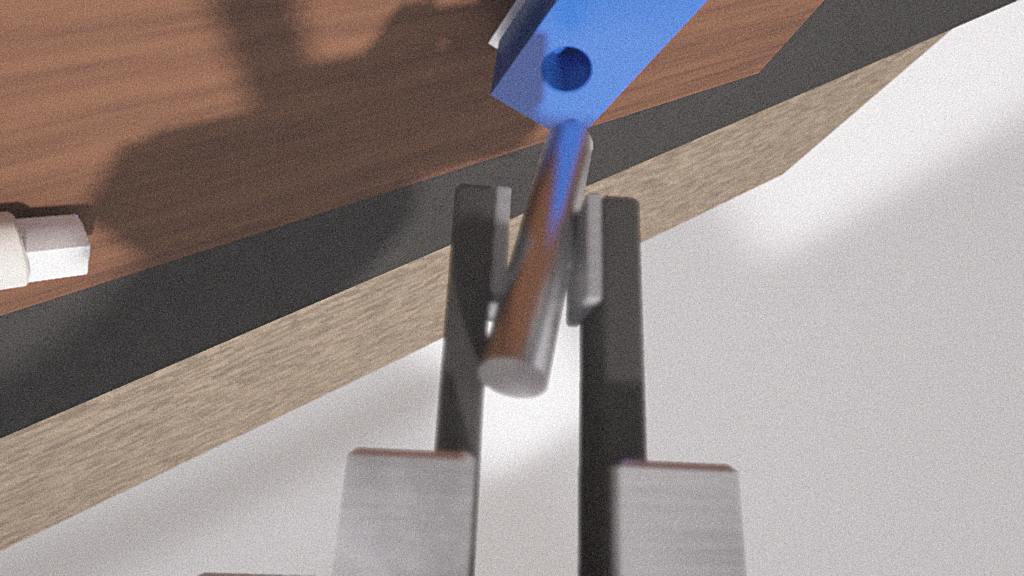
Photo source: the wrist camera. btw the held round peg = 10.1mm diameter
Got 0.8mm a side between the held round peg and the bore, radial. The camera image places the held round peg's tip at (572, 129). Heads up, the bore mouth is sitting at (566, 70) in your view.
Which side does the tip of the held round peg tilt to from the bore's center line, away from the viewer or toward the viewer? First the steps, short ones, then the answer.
If it were straight, the held round peg would be seen about 37° from end-on
It's seen about 32° from end-on
Its rear end leans 37 - 32 = 5° toward the viewer, so its tip points away from the viewer
Answer: away
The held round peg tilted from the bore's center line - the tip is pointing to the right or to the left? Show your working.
Tip at (572, 129)
50 mm back along its center line: (531, 301)
If it were straight, that would be at (571, 322)
The difference has a component of 39.3 px to the left
At about 6.3 px/mm, that's 39.3 / 6.3 = 6.2 mm
Its rear end leans asin(6.2 / 50) = 7° that way, so its tip points to the right
Answer: right
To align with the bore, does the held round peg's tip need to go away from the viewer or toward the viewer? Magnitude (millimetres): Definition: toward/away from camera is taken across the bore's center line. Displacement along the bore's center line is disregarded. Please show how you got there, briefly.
Tip at (572, 129), bore at (566, 70)
Gap along the axis ≈ 22.0 mm
Pushed straight in, it lands at (572, 71)
Its miss has a component of 1.0 px away from the viewer
Scale that way ≈ 3.82 px/mm
Offset = 1.0 / 3.82 = 0.3 mm
Answer: 0.3 mm toward
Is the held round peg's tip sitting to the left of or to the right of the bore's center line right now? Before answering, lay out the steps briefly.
Tip at (572, 129), bore at (566, 70)
Gap along the axis ≈ 22.0 mm
Pushed straight in, it lands at (572, 71)
Its miss has a component of 6.1 px to the right
Scale that way ≈ 4.21 px/mm
Offset = 6.1 / 4.21 = 1.4 mm
Answer: right
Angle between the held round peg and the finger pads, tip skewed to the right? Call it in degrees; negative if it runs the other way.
11
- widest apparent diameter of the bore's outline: 49 px
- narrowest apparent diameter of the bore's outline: 44 px
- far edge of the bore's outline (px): (566, 92)
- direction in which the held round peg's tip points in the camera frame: [0.20, -0.73, 0.66]
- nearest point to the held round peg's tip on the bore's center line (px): (565, 128)
